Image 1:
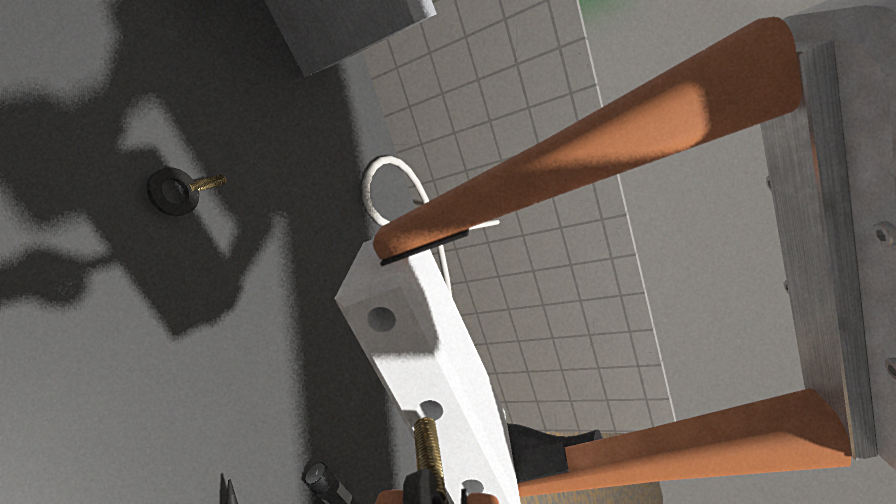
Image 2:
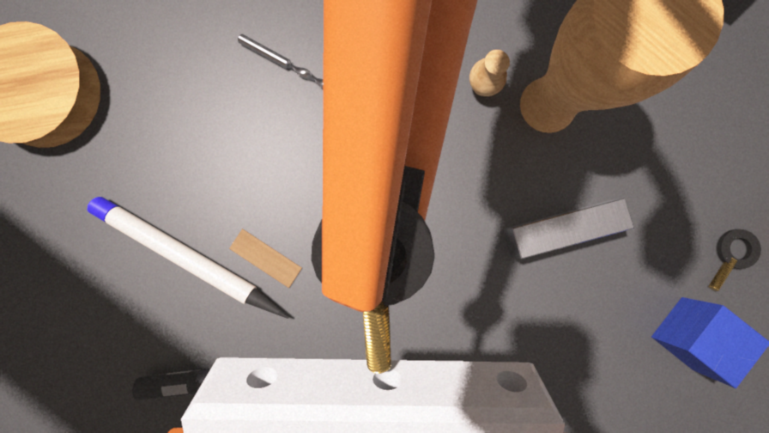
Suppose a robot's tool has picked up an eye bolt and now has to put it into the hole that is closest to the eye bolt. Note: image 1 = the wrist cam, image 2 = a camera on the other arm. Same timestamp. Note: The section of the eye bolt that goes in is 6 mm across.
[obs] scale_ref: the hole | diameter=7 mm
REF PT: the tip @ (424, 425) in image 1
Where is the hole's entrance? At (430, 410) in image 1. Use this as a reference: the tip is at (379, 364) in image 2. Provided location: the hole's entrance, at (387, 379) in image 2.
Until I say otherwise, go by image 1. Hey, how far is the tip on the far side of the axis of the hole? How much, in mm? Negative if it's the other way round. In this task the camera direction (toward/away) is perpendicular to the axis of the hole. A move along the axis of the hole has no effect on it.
3
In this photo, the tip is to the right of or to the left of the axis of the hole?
Left
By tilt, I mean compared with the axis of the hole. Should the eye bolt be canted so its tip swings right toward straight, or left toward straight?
Right
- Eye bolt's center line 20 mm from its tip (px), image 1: (432, 490)
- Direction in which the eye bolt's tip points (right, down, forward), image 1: [-0.13, -0.36, 0.92]
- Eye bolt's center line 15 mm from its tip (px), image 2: (376, 315)
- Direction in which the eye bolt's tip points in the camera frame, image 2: [0.03, 0.90, 0.44]
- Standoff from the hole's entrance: 2 mm
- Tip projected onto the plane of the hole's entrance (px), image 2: (378, 372)
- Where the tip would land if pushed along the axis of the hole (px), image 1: (425, 419)
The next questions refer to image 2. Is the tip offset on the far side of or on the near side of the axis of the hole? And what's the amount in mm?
Far side, 2 mm
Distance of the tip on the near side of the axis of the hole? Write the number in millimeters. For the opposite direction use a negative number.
-2
